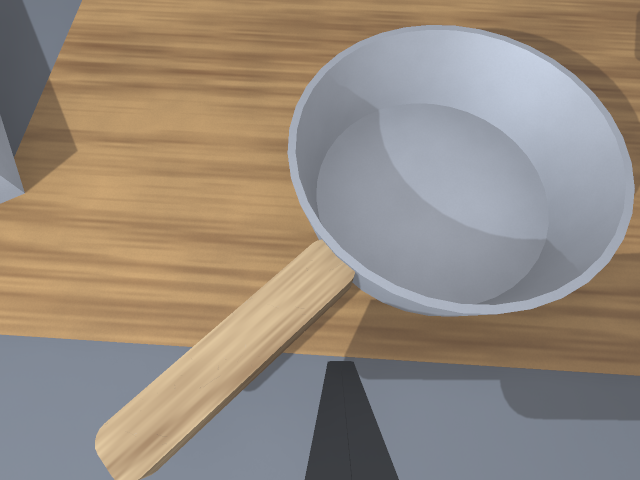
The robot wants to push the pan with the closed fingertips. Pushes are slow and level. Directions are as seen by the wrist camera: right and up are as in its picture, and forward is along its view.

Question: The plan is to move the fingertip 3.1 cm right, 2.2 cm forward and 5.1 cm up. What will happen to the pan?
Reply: It slides along with almost no turn.

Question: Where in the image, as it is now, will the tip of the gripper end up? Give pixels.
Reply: (400, 245)

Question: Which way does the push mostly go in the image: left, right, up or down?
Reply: up

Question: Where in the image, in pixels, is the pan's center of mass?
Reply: (428, 190)

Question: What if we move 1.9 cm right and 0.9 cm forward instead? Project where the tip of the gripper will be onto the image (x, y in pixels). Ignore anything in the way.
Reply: (381, 358)

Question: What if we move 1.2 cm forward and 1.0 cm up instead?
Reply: (339, 335)

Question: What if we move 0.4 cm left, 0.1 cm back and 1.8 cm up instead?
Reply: (330, 324)

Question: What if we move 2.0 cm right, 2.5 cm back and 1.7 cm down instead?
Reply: (398, 431)
